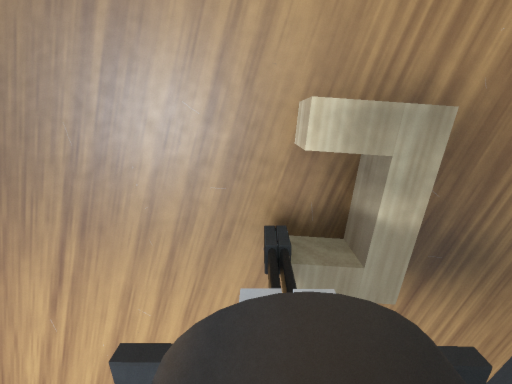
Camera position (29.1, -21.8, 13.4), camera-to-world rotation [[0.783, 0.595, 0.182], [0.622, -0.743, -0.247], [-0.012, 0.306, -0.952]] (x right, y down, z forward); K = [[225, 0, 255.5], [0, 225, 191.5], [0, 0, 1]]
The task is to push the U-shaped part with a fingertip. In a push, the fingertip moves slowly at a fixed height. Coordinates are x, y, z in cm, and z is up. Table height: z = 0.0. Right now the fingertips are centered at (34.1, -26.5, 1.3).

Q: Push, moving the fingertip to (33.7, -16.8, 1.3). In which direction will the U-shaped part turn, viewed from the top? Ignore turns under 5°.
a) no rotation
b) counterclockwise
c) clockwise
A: c

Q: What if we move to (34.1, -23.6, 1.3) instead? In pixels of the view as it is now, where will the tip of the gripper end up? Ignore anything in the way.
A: (307, 202)

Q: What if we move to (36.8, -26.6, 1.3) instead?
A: (306, 263)

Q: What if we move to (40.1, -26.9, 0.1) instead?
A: (335, 280)
